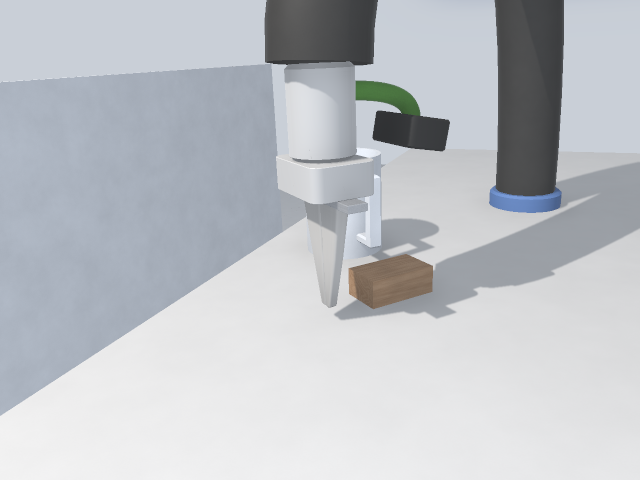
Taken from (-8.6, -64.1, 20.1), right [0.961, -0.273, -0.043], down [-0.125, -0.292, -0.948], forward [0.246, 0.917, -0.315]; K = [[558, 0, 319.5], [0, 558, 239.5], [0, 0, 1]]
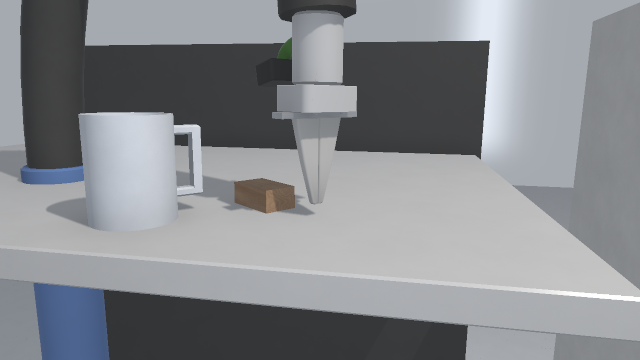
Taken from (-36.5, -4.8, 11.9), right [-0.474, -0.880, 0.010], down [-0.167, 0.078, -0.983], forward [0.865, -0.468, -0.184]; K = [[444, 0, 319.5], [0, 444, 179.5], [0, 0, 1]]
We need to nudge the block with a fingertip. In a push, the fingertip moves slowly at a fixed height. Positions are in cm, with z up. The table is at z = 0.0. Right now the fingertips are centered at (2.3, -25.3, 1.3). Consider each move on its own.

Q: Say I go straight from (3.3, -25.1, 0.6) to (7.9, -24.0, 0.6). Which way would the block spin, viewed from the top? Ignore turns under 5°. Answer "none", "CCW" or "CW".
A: CCW

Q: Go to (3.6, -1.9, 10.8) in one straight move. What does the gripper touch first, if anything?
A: Nothing

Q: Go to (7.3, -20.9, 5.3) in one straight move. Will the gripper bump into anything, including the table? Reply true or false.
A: false
